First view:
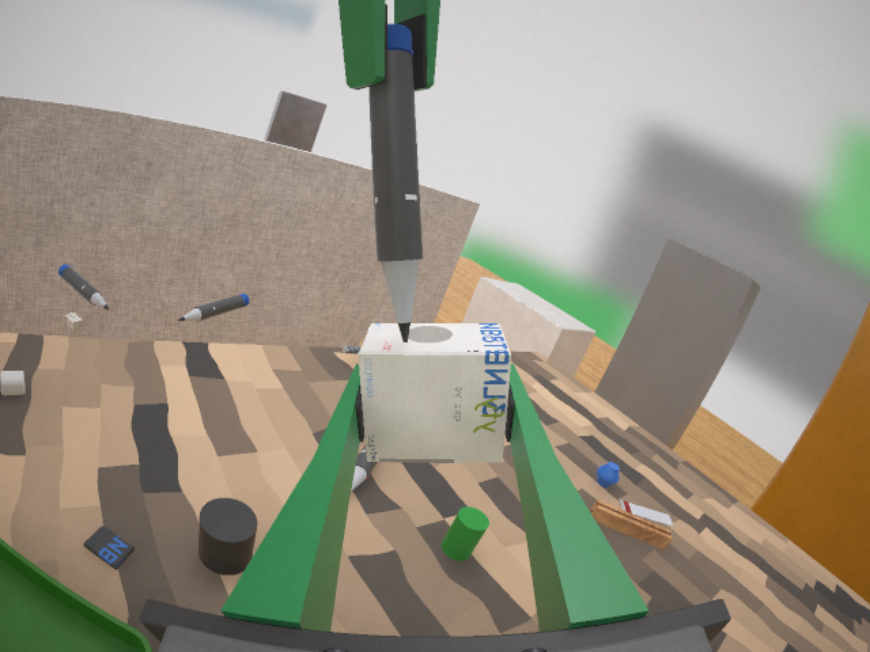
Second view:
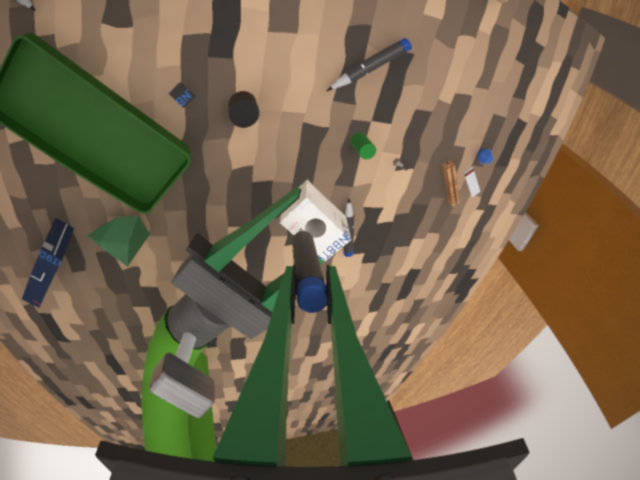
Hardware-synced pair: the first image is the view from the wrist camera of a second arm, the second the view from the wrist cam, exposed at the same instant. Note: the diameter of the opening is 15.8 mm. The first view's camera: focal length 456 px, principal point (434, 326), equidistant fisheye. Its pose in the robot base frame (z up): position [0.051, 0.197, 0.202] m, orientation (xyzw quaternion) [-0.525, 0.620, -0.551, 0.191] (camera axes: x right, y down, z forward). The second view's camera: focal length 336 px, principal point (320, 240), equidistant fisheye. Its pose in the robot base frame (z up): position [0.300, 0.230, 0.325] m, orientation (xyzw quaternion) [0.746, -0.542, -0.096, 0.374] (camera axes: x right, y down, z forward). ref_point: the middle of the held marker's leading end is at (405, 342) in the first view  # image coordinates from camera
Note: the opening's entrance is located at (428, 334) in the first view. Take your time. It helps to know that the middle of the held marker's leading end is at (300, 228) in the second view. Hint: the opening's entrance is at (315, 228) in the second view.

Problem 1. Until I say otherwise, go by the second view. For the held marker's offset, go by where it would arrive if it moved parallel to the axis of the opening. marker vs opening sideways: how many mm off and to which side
10.5 mm, left
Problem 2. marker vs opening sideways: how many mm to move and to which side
10.5 mm, right
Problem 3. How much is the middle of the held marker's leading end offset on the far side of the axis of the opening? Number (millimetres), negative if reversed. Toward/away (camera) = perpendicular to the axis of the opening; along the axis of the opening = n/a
0.6
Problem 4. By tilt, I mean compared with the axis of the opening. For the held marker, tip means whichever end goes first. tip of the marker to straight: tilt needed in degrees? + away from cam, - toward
-9°
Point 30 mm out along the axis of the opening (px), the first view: (428, 243)
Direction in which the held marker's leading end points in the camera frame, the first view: [0.05, 0.98, 0.18]
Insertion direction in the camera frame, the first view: [0.00, 0.94, 0.34]
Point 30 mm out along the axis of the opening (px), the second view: (316, 249)
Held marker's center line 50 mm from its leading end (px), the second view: (305, 255)
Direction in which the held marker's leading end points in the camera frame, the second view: [-0.10, -0.34, 0.94]
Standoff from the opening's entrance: 0.3 mm
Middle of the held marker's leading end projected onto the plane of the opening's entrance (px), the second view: (300, 228)
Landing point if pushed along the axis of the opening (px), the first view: (405, 342)
